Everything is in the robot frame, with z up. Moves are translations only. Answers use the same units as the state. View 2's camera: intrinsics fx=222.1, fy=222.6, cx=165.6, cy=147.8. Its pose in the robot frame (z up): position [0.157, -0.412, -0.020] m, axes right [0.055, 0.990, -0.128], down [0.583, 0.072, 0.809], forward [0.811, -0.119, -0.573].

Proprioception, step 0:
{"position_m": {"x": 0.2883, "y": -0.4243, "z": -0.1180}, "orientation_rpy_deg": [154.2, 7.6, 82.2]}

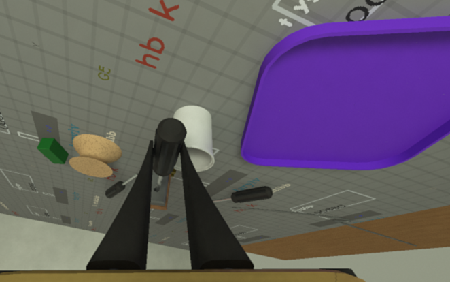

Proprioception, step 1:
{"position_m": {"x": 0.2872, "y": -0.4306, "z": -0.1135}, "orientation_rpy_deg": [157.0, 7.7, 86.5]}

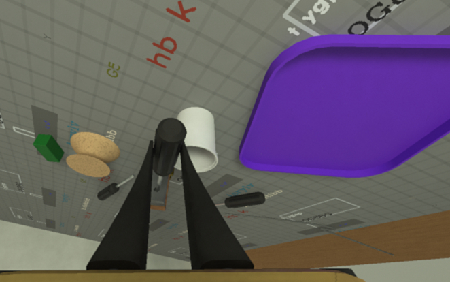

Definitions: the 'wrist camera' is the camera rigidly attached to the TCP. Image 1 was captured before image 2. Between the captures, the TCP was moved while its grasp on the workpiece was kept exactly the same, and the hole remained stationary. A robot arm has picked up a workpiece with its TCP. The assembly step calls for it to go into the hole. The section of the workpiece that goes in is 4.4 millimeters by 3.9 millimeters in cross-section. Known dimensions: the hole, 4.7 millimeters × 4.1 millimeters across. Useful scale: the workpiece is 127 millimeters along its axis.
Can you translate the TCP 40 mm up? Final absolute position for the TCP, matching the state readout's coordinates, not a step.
{"x": 0.2872, "y": -0.4306, "z": -0.0735}
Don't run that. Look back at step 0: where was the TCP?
{"x": 0.2883, "y": -0.4243, "z": -0.1180}
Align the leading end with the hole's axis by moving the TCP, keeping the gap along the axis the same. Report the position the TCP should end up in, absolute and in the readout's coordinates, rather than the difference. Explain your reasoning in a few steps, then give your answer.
Now at {"x": 0.2872, "y": -0.4306, "z": -0.1135}
Move by {"x": -0.0001, "y": -0.0020, "z": -0.0014}
x: 0.2872 - 0.0001 = 0.2871
y: -0.4306 - 0.0020 = -0.4326
z: -0.1135 - 0.0014 = -0.1149
Answer: {"x": 0.2871, "y": -0.4326, "z": -0.1149}
